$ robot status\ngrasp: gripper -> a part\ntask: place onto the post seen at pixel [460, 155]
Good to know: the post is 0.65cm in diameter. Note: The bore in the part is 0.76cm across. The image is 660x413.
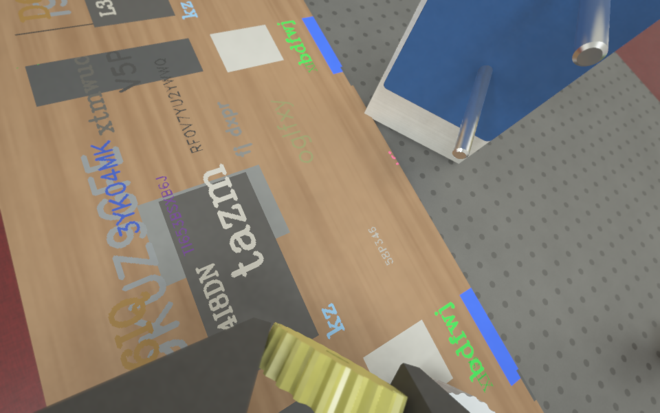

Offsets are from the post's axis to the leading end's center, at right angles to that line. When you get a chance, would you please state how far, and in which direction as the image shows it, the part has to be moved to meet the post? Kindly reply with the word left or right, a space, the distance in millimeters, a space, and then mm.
right 16.6 mm
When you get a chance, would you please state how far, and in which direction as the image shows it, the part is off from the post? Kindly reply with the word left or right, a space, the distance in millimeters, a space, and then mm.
left 16.6 mm
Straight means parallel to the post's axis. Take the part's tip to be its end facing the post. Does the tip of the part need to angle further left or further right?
Further left
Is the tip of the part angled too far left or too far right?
Too far right
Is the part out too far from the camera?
No
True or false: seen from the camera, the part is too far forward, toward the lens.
True
